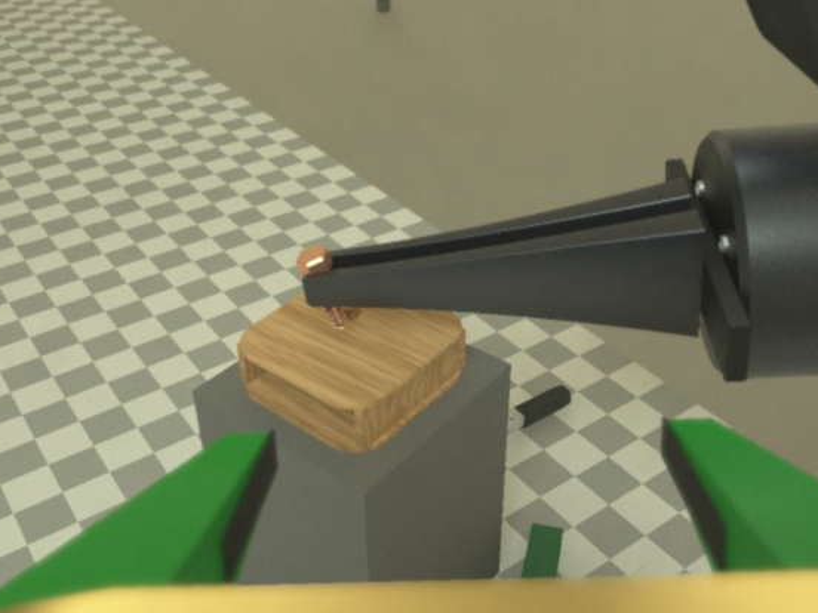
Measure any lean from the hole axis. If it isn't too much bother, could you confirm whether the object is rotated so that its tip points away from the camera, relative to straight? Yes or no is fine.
Yes
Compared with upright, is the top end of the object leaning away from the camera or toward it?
toward
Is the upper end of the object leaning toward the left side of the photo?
Yes
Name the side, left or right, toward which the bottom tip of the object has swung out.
right
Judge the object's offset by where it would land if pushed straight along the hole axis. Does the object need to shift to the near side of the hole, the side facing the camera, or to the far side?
far
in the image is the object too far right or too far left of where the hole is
too far left
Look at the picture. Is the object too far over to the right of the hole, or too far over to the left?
left
